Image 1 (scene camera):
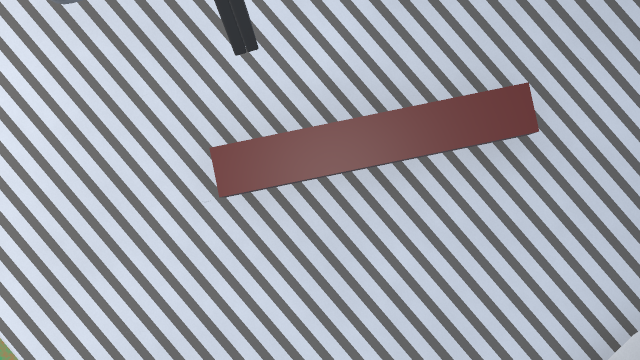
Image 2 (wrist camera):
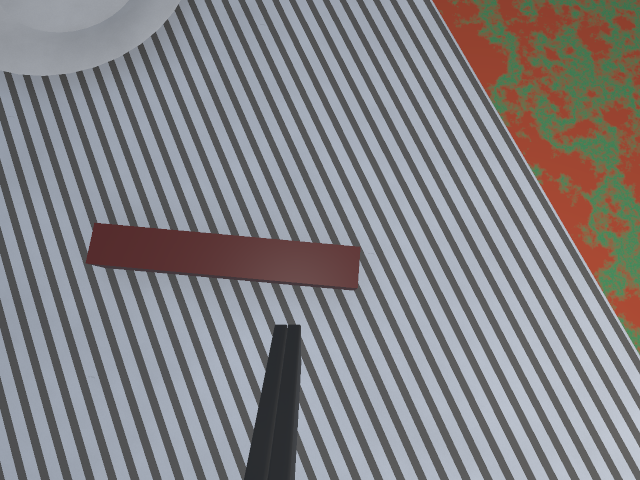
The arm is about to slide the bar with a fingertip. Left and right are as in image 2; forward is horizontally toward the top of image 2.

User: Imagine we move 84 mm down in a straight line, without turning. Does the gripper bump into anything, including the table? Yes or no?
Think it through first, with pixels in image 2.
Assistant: Path of the gripper's tip: [288, 343] to [297, 334]
Height above the table: 110 mm to 26 mm
Nothing is in the way.
Answer: No
